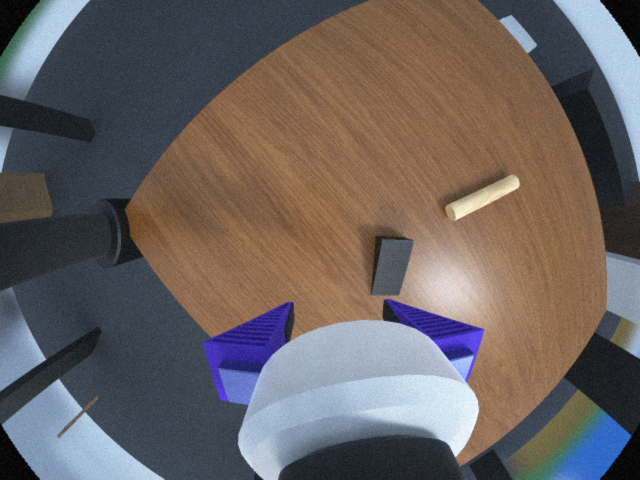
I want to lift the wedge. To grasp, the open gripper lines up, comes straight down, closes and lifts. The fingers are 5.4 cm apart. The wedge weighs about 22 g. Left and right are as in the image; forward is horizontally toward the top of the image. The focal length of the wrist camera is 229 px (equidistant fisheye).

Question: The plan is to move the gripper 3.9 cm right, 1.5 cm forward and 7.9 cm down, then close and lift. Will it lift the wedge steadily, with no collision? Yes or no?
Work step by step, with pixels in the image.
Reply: Open fingertips: (345, 258) and (401, 256)
Their height above the table: 0.8 cm
Way in: a finger hits the wedge at (409, 252).
Answer: No

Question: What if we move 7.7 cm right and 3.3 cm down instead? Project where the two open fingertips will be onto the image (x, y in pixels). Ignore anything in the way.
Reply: (400, 290) and (458, 284)

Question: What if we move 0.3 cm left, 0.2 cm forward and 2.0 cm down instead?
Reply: (292, 296) and (371, 294)

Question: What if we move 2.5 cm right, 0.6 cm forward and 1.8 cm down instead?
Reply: (334, 292) and (410, 288)

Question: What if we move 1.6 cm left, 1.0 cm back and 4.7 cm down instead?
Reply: (281, 296) and (348, 296)
